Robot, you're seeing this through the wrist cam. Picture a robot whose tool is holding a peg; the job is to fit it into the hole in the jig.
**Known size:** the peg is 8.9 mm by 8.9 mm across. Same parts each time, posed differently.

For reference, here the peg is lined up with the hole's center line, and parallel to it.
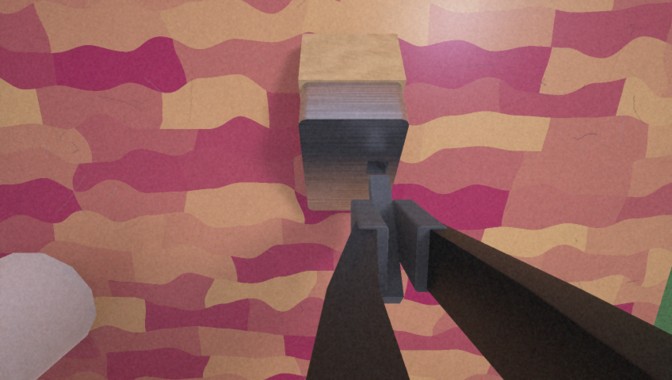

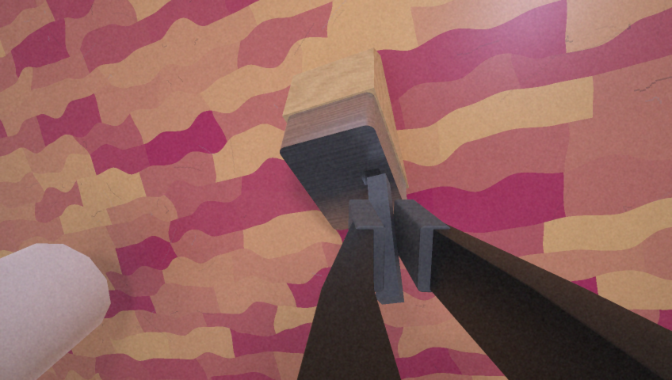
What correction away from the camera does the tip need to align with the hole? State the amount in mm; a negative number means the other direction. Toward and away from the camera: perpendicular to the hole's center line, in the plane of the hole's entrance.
2.9

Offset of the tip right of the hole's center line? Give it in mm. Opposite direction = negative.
3.3

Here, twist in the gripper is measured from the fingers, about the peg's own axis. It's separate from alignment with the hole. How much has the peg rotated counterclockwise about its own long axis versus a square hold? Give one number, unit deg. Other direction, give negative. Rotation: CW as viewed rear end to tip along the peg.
22

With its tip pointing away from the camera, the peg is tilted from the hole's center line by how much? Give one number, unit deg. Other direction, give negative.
-5

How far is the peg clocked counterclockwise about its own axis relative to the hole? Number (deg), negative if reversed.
-1
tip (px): (378, 180)
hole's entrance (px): (371, 176)
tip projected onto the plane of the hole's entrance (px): (378, 172)

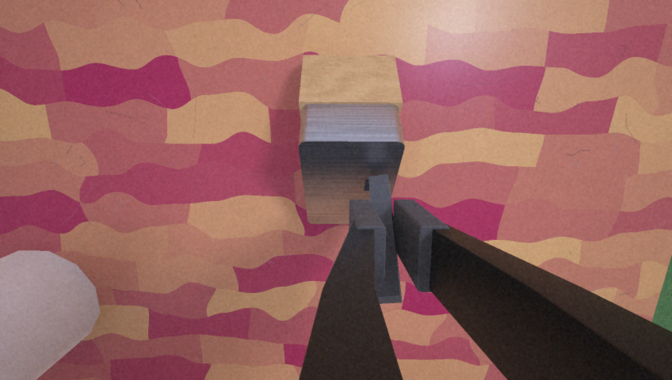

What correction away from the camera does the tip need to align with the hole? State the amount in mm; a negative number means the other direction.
8.7

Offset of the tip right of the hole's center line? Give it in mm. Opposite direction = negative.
2.5

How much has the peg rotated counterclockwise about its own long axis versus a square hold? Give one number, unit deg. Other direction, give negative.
15

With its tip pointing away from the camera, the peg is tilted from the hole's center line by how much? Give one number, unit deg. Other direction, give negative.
0

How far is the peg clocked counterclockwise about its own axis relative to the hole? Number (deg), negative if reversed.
15
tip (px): (379, 180)
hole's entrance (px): (374, 185)
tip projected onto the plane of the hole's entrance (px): (378, 174)
